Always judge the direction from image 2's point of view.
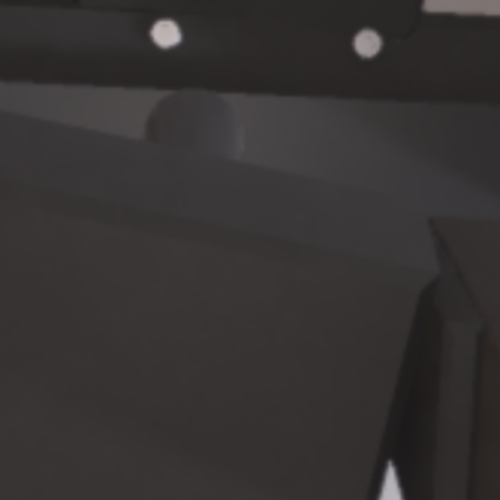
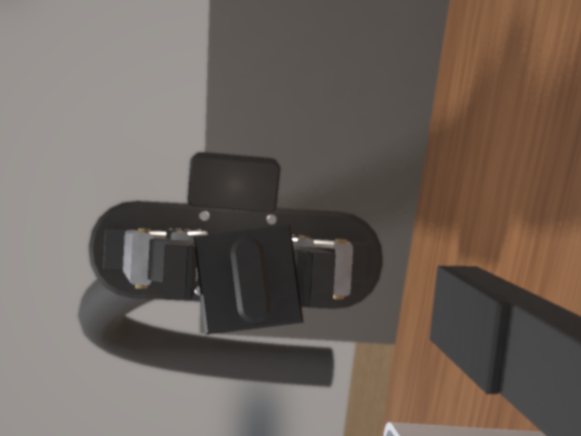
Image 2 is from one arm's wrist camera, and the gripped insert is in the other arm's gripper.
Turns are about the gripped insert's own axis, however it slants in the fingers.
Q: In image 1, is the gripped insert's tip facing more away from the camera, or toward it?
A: Away
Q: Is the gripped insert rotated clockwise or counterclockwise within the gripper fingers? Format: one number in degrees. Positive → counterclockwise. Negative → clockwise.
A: 10
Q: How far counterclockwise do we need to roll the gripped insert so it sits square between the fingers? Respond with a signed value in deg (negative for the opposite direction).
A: -10
